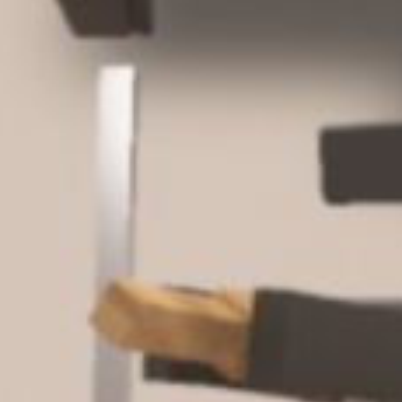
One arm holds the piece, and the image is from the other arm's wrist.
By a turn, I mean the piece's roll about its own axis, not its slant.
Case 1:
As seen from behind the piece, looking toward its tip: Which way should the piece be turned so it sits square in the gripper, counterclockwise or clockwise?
clockwise
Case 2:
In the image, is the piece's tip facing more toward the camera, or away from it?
toward
